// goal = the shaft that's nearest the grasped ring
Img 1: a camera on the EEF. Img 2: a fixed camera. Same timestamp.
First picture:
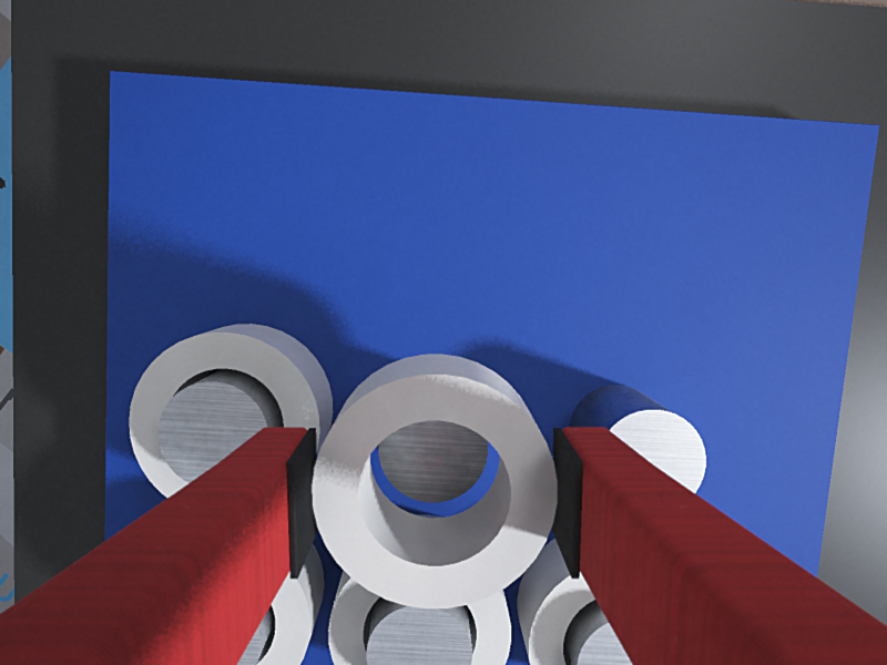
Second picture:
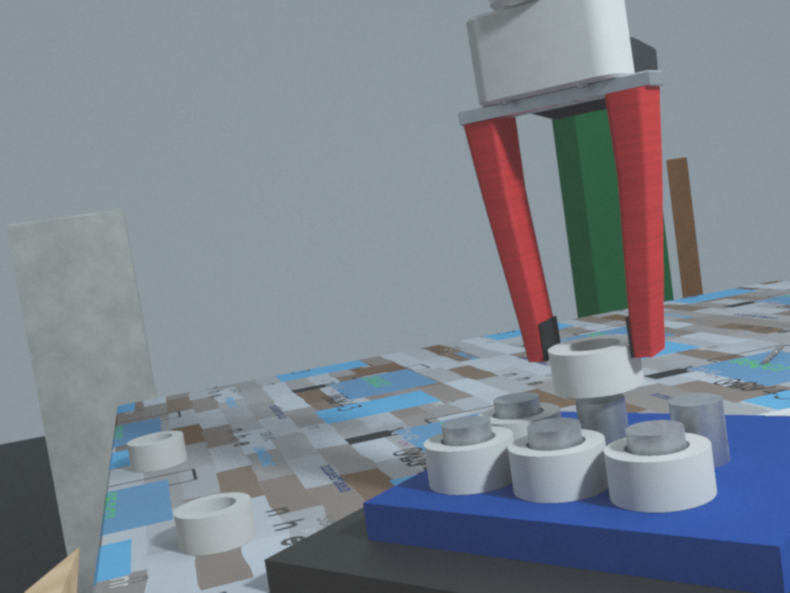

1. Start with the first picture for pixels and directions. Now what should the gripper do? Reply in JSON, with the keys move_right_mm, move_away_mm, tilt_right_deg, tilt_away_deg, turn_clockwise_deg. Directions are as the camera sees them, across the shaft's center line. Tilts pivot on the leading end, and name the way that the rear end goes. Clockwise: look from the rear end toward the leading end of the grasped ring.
{"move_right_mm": -0.2, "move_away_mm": 0.3, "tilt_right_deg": 0, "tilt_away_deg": -2, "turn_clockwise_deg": 0}

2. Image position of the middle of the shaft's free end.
(433, 449)

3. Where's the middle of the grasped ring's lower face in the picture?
(434, 456)

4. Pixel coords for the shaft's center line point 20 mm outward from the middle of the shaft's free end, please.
(434, 484)

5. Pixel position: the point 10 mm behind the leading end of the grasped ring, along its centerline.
(434, 475)

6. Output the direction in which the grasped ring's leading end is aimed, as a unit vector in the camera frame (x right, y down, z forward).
[0.00, -0.14, 0.99]

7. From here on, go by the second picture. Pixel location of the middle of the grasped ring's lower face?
(598, 386)

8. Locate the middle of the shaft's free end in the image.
(599, 398)

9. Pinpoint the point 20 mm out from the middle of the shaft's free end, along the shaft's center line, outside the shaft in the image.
(593, 353)

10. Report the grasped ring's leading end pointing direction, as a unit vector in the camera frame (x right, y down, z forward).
[0.17, 0.98, 0.11]

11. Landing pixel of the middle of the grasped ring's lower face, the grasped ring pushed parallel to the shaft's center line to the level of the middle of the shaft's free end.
(600, 398)

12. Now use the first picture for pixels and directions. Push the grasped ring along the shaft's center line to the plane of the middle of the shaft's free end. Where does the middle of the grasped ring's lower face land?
(434, 448)

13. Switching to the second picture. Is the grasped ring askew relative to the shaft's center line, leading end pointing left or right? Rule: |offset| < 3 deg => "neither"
neither

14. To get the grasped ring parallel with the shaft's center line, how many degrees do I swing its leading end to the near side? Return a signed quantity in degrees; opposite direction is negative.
1.4

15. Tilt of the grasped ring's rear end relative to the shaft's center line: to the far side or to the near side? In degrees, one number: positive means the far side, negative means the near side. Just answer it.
-1.4
